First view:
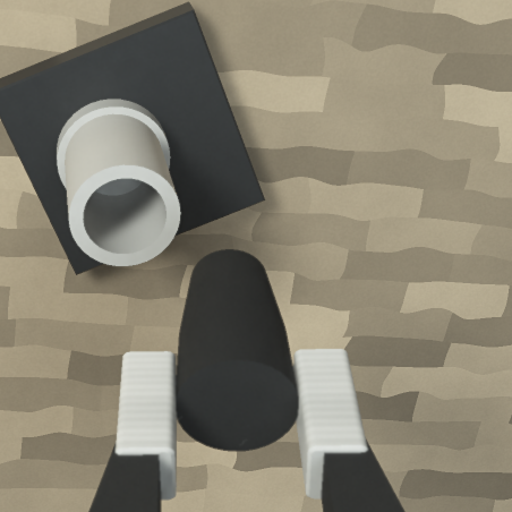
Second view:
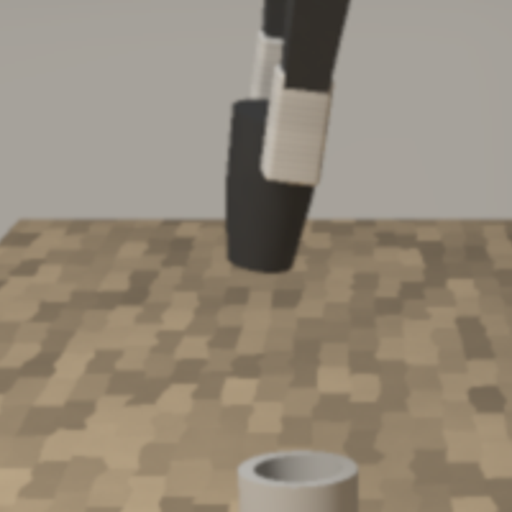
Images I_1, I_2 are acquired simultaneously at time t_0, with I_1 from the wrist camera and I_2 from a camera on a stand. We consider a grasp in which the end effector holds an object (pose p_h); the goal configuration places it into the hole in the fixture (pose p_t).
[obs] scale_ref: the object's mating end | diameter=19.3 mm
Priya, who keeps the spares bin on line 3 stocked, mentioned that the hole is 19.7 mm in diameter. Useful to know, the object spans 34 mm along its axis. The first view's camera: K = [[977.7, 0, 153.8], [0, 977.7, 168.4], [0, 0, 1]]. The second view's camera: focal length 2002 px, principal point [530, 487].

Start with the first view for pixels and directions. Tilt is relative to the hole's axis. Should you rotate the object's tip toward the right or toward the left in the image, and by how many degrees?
Toward the left, 10°
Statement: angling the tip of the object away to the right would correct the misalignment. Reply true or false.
false
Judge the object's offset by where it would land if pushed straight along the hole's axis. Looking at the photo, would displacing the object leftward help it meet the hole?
Yes
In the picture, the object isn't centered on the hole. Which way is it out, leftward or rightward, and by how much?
Rightward, 17.6 mm
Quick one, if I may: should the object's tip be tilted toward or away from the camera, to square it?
Away
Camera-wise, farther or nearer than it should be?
Nearer
